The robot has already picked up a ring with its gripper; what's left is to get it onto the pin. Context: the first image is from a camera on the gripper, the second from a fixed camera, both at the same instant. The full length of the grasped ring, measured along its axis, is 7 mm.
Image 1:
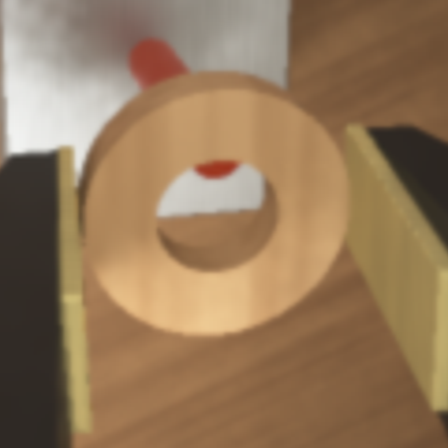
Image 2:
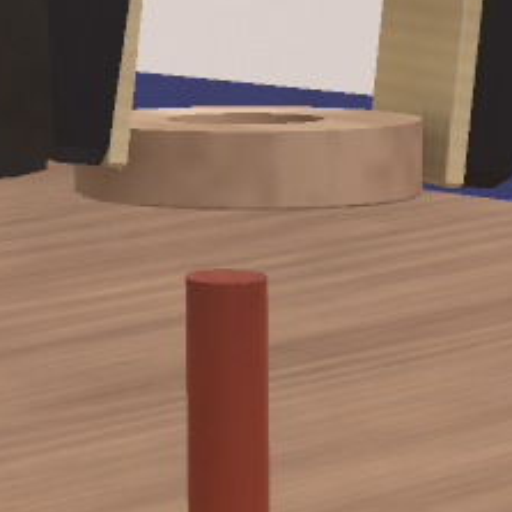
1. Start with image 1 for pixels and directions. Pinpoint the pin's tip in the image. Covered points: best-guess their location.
(216, 151)
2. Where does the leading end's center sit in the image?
(205, 193)
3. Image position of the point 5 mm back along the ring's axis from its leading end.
(213, 210)
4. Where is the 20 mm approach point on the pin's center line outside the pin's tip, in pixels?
(259, 210)
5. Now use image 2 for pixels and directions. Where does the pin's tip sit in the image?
(226, 276)
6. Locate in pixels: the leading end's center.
(245, 192)
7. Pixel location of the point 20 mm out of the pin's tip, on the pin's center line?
(224, 62)
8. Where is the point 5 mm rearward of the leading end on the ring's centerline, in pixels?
(245, 139)
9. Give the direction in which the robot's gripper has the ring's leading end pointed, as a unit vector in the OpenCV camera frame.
[0.02, 1.00, 0.04]
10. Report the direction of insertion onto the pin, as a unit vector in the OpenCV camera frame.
[0.03, 0.99, 0.10]
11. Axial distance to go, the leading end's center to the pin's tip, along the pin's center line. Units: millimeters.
7.3 mm
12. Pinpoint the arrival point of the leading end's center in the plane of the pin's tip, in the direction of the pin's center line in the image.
(246, 269)
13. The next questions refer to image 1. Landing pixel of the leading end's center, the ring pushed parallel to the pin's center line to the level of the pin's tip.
(192, 172)
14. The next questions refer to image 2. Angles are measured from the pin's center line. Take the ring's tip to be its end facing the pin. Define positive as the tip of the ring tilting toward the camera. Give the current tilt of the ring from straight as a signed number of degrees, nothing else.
3
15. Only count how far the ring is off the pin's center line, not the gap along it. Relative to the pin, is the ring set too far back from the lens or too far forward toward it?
Too far back from the lens, 3.6 mm.
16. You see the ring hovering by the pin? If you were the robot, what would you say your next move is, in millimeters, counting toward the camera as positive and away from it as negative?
+3.6 mm
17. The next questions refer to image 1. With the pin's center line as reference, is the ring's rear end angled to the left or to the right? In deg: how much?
left, 1°
